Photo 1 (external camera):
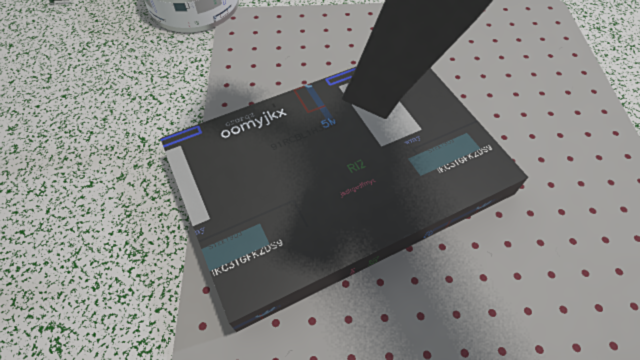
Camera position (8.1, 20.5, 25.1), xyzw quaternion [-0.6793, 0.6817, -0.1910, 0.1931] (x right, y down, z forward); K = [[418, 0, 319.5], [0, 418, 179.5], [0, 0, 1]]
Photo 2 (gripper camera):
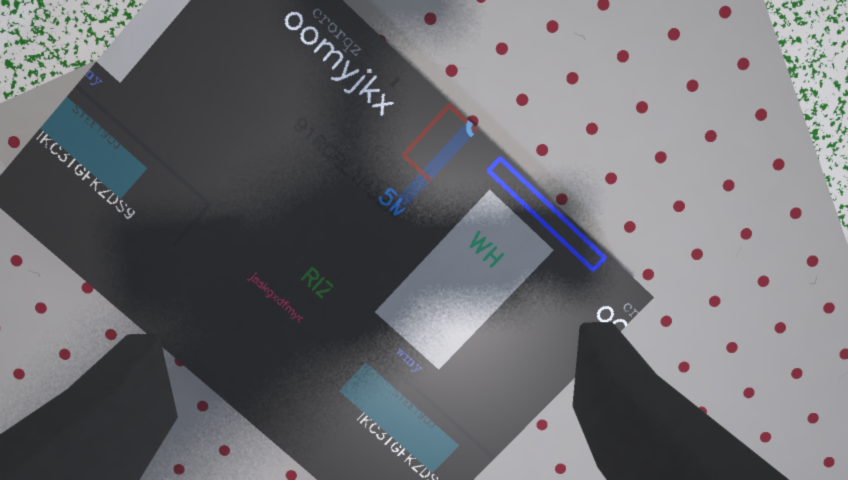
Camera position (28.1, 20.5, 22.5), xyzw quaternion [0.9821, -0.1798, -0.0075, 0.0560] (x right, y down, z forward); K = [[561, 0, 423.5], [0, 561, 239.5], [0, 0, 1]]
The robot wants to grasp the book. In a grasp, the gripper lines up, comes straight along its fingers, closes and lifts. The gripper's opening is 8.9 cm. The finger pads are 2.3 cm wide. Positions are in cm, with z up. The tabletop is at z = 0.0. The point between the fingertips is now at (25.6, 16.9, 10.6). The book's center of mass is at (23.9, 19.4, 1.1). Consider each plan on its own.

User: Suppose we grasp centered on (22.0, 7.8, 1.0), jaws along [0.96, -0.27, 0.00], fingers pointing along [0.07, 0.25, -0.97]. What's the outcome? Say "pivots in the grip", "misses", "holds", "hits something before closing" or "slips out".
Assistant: slips out

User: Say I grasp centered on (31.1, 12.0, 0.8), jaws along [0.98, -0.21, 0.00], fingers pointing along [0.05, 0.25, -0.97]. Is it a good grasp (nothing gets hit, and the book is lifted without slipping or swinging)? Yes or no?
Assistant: No

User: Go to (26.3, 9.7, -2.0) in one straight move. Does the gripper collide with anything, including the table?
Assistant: Yes
